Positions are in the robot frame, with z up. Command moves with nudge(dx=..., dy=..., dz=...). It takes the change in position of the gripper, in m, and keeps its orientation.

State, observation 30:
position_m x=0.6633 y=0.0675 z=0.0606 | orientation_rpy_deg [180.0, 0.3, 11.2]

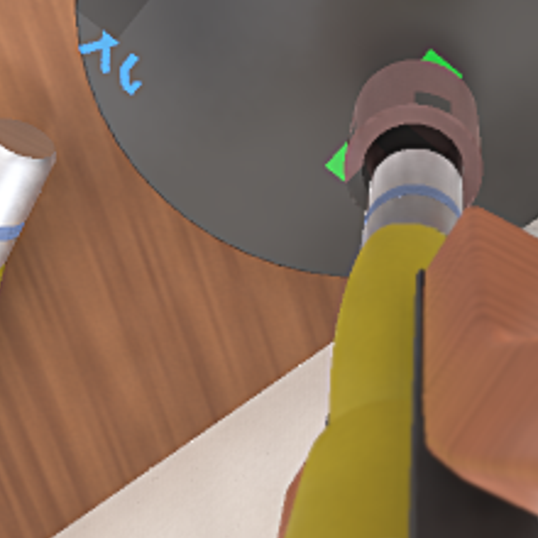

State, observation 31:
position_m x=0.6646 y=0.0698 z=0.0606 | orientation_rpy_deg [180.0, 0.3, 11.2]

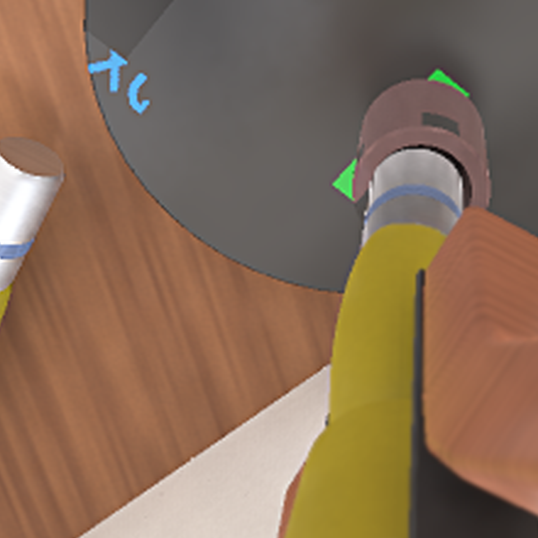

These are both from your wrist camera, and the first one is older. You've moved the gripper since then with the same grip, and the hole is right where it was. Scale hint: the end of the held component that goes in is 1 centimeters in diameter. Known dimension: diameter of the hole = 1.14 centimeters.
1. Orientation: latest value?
[180.0, 0.3, 11.2]
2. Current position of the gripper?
x=0.6646 y=0.0698 z=0.0606
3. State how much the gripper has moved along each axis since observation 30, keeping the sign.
x=0.0013 y=0.0023 z=0.0000
